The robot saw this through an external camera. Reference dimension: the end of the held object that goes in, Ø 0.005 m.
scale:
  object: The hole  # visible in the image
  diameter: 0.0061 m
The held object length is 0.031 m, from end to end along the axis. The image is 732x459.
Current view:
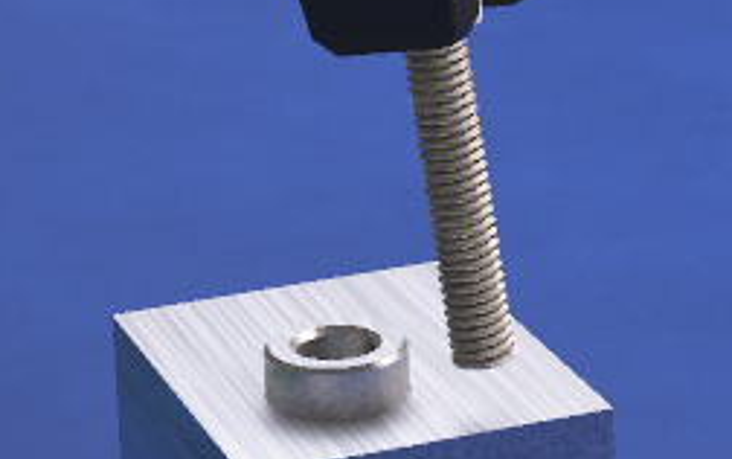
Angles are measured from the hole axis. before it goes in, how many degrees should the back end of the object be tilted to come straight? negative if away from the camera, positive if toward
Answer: +2°
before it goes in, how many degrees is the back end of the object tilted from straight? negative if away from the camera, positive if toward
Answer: -2°
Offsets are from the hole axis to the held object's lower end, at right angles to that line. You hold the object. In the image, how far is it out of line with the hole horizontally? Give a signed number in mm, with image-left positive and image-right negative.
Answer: -11.2 mm
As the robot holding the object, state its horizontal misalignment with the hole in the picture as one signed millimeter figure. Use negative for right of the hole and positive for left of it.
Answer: -11.2 mm
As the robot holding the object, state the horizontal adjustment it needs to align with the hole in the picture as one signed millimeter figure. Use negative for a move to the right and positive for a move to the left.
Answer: +11.2 mm
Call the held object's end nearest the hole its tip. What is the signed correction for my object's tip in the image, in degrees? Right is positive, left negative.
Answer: -7°
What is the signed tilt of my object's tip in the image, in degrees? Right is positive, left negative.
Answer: 7°
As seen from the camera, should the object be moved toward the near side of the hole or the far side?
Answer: far
